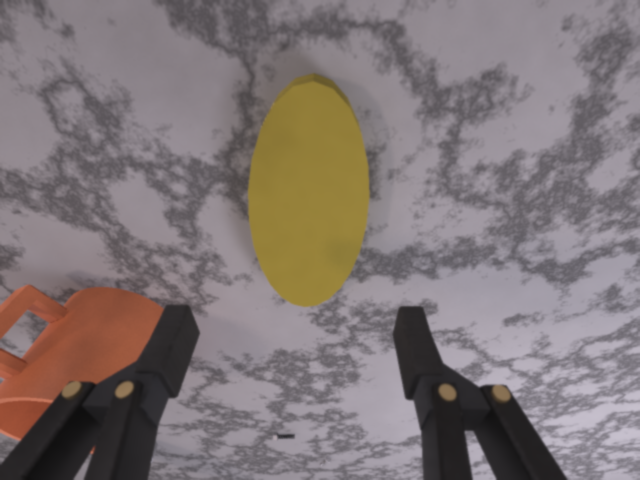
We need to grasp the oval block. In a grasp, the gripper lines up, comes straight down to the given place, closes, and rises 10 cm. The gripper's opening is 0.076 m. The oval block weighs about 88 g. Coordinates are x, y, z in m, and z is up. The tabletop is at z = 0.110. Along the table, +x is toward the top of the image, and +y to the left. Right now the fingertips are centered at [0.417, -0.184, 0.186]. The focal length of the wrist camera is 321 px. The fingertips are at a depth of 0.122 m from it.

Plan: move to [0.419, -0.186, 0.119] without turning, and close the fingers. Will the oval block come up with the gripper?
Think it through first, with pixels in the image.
Open fingertips: [238, 216] and [378, 216]
Their height above the table: 0.009 m
Way in: clear.
The fingers overlap it by 0.006 m from their tips.
Width at the pads: 0.061 m
Once gripped, the pads press on it head-on.
Weight: about 88 g
Center of mass: [308, 215], 0.002 m horizontally from the middle of where it's gripped
The pads can hold that.
Answer: Yes.

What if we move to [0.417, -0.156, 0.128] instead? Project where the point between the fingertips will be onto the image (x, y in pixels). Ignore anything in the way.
[249, 228]

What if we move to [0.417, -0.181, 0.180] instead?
[288, 307]

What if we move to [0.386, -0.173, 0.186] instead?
[274, 364]

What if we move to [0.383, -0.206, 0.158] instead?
[346, 316]
